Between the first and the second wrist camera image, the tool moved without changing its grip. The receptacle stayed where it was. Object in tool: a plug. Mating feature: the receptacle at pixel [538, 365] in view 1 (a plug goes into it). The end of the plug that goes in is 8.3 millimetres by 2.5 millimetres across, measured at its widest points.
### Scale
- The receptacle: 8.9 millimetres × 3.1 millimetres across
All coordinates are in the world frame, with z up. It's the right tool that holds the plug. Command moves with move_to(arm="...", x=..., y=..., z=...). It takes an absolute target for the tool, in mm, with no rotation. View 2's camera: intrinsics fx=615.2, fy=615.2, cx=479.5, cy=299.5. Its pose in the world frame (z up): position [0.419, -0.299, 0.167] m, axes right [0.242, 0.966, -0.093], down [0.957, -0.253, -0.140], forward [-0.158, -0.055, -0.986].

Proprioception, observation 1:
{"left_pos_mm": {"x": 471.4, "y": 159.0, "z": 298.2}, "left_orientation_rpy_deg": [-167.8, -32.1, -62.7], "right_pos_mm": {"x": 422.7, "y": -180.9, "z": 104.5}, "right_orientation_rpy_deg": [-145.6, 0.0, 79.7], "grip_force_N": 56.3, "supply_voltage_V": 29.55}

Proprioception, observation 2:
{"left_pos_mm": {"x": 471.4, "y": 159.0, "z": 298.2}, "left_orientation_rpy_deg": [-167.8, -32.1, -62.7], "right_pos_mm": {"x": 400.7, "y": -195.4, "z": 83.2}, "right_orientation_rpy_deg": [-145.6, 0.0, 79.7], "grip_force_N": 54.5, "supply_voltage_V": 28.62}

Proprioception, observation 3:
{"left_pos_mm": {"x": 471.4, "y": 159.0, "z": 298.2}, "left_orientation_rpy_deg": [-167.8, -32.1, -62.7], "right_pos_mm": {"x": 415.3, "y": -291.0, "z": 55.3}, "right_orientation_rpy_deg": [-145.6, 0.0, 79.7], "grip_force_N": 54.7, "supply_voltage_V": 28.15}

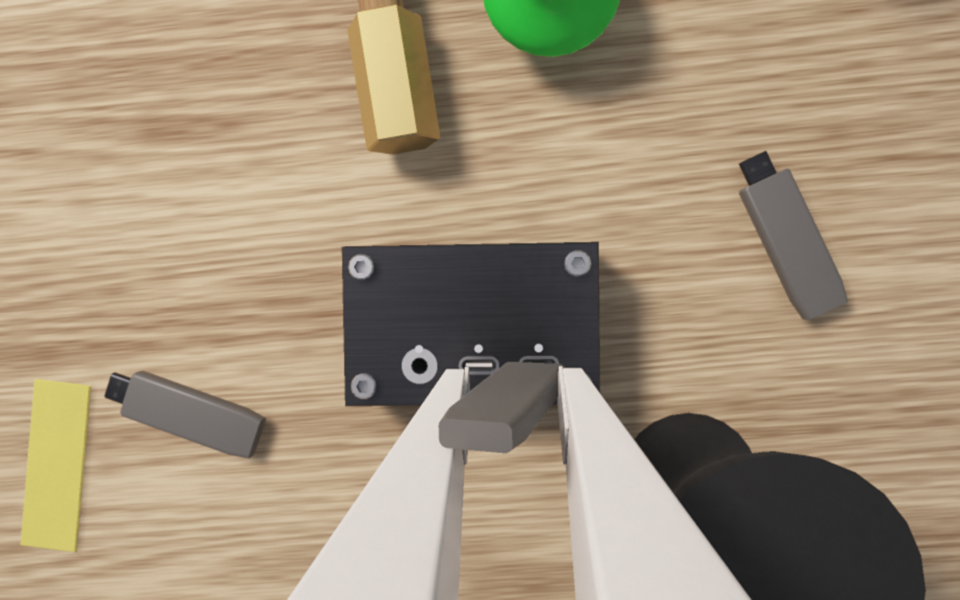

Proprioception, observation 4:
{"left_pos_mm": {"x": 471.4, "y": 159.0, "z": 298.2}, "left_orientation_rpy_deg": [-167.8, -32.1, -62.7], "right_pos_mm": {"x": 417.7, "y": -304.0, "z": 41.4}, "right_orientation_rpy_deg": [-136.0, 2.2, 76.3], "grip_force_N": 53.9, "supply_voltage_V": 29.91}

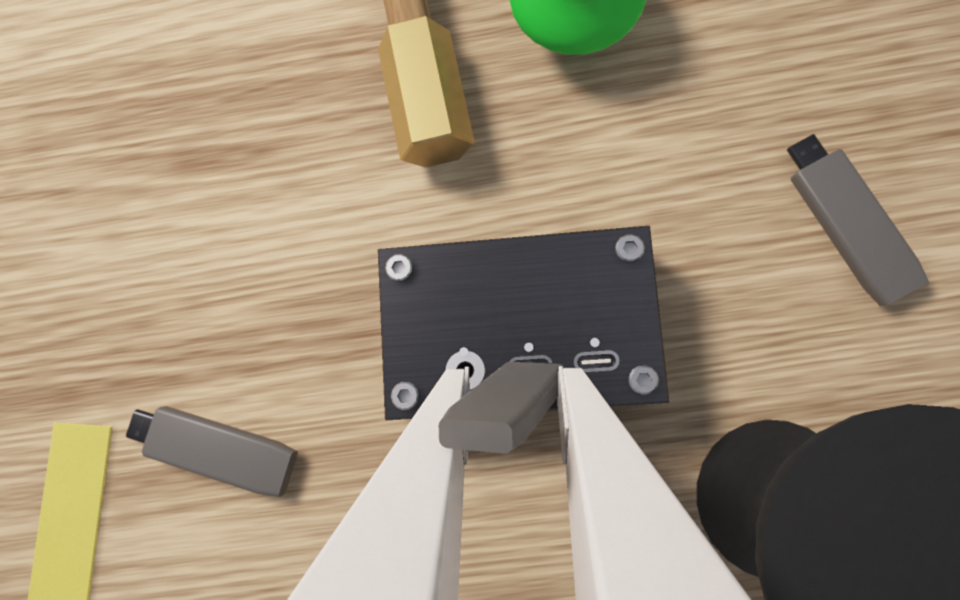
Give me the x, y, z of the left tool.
{"x": 471.4, "y": 159.0, "z": 298.2}

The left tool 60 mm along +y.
move_to(arm="left", x=471.4, y=219.0, z=298.2)
